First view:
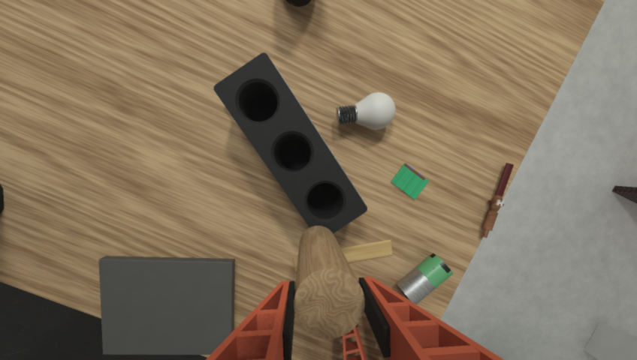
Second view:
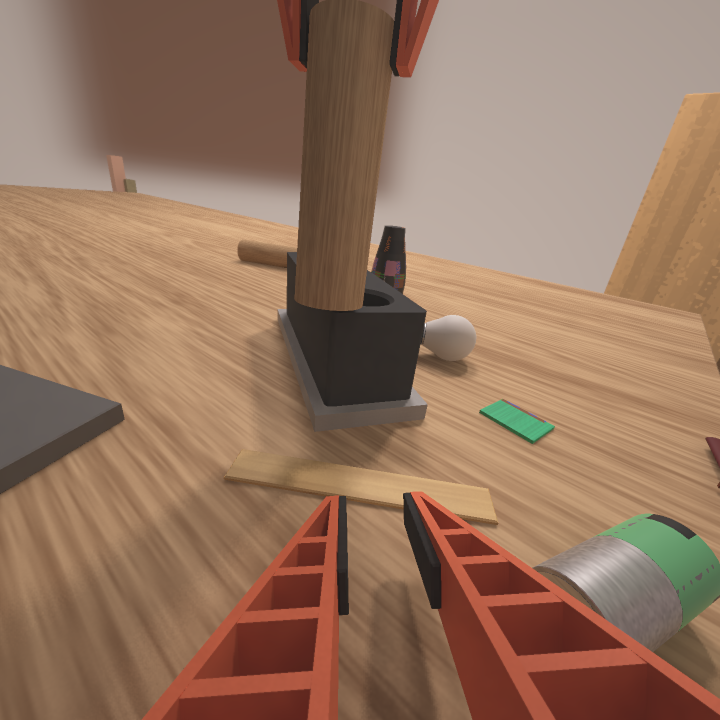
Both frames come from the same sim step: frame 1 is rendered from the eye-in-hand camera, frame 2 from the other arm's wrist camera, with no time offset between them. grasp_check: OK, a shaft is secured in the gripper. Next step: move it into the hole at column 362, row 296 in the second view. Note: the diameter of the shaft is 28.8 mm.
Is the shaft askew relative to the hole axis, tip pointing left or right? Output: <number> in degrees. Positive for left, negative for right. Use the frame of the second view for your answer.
1

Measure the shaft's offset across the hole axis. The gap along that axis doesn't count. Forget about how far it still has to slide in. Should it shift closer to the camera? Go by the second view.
No

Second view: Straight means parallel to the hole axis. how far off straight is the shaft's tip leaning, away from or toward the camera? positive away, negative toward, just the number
-4°

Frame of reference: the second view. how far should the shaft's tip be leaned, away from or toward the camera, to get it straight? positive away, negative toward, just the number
+4°

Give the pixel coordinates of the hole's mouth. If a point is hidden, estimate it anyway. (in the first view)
[325, 201]

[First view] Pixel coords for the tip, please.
[317, 243]

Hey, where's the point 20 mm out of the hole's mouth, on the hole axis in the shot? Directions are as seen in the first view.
[327, 206]

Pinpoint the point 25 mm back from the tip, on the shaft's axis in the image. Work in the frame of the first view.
[319, 253]

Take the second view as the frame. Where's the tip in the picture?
[328, 301]

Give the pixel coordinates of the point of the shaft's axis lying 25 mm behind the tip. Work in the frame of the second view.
[334, 240]

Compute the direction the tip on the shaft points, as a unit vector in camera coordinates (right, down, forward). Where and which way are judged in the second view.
[-0.12, 0.92, 0.37]

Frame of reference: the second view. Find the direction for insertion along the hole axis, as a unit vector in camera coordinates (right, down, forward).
[-0.10, 0.90, 0.43]

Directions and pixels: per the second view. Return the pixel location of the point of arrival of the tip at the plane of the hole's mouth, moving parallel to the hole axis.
[328, 311]

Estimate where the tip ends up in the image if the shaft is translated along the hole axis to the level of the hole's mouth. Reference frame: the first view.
[317, 242]

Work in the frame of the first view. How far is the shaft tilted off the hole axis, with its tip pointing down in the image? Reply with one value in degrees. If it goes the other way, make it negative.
4

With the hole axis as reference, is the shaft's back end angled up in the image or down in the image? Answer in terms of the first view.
Up
